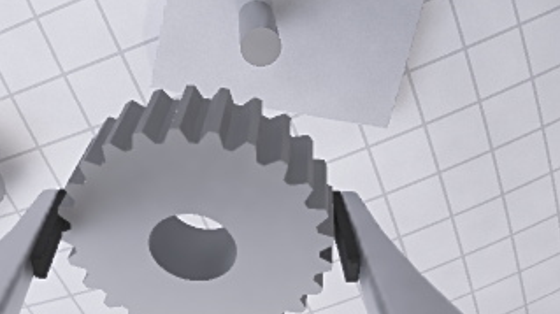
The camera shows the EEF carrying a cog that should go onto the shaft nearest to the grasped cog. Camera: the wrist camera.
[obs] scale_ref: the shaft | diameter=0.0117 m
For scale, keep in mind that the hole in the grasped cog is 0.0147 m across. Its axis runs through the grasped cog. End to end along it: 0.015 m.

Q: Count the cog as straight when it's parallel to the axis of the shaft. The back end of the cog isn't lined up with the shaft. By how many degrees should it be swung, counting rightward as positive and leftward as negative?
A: +7°
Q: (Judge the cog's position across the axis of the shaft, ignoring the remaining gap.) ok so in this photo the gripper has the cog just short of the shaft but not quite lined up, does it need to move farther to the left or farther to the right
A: farther to the right
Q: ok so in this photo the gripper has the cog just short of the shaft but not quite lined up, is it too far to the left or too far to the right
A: too far to the left
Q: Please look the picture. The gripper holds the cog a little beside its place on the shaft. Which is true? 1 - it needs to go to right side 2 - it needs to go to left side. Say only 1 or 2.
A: 1
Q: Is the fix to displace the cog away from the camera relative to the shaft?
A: No
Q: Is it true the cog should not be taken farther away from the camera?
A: Yes
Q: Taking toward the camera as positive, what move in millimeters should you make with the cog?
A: 4.1 mm
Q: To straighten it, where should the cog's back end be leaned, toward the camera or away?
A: It should be leaned toward the camera.
